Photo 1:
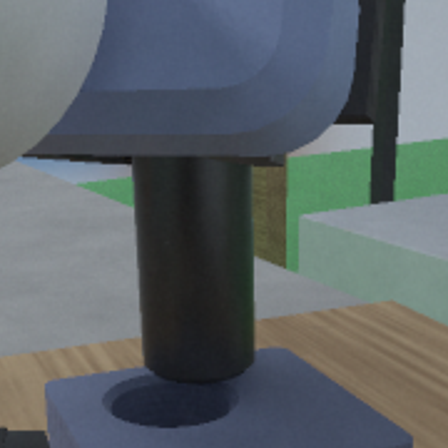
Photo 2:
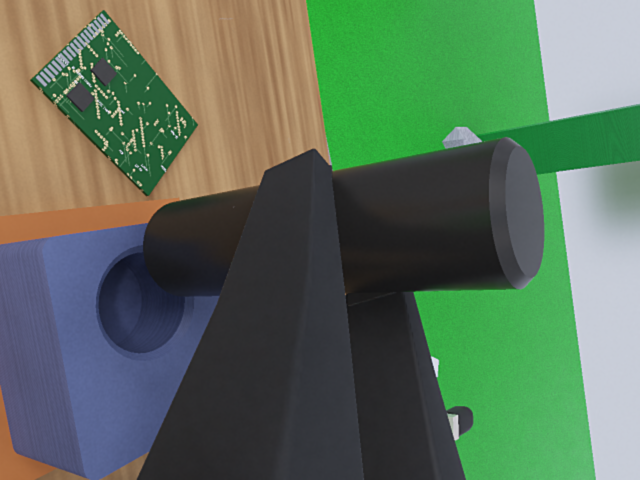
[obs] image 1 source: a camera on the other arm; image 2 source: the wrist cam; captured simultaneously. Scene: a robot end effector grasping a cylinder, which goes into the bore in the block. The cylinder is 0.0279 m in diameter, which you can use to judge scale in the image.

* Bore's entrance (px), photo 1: (170,398)
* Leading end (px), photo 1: (198,365)
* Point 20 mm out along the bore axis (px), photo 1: (167,317)
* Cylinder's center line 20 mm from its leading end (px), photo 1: (196,289)
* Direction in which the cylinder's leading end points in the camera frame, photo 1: [0.08, 0.95, 0.31]
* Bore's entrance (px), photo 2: (149,302)
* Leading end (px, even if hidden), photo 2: (180,249)
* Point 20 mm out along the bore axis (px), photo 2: (197,301)
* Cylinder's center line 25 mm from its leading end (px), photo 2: (240,242)
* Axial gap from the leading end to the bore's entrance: 1.6 mm
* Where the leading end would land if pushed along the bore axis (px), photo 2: (176,249)
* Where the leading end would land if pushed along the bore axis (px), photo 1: (198,371)
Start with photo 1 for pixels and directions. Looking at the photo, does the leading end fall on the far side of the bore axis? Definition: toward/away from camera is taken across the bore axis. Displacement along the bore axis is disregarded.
Yes
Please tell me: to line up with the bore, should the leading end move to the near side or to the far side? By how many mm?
16.3 mm to the near side
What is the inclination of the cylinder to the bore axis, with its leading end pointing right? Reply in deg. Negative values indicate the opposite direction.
1.1
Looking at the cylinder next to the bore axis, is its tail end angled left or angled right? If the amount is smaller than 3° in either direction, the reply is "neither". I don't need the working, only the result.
neither
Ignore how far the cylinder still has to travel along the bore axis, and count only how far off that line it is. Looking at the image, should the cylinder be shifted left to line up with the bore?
Yes
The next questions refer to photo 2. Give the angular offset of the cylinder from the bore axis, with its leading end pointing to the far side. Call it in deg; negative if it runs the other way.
1.1
